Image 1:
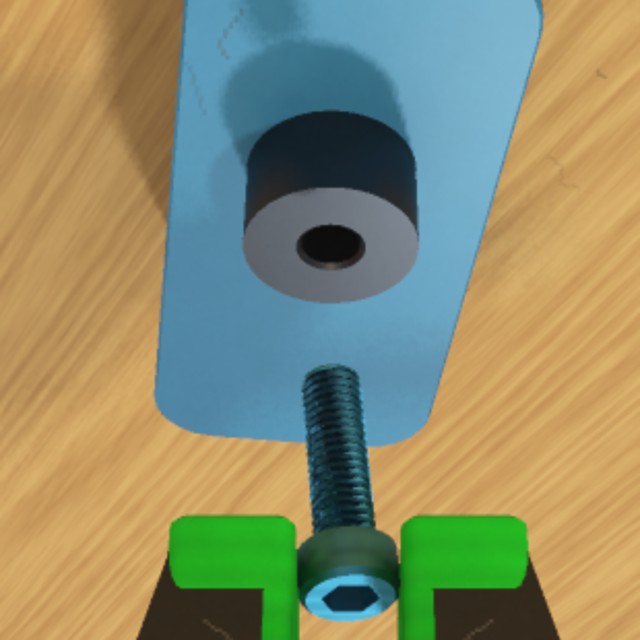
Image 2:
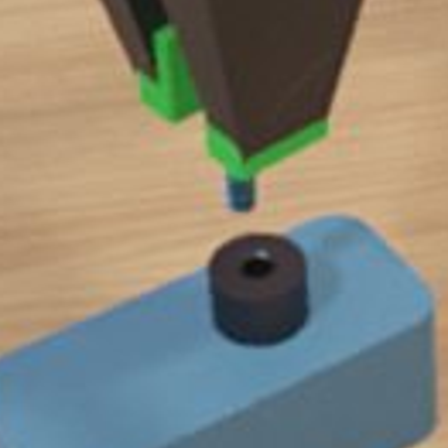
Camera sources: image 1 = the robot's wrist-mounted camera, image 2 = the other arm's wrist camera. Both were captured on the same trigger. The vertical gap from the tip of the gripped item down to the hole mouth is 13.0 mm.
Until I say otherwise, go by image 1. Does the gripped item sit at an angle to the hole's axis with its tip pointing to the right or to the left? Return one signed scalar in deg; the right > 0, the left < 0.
-4.6
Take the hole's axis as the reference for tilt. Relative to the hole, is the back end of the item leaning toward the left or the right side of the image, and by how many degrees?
Toward the right side, 4.6 degrees
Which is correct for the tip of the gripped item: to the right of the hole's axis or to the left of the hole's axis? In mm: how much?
0.1 mm right
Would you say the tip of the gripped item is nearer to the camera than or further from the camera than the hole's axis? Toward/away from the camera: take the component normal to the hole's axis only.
Further
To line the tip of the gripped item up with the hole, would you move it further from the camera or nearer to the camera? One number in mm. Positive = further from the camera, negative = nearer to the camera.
-2.0
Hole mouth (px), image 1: (330, 247)
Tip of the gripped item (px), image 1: (330, 381)
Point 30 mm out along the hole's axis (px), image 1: (327, 549)
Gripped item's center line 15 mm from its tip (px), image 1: (345, 537)
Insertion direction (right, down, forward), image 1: [0.00, -0.74, 0.68]
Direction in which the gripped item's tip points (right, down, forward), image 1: [-0.08, -0.73, 0.68]
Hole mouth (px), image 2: (256, 265)
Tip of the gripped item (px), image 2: (241, 203)
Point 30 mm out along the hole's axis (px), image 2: (243, 104)
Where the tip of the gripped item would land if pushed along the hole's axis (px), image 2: (247, 271)
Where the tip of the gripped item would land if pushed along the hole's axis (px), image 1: (331, 262)
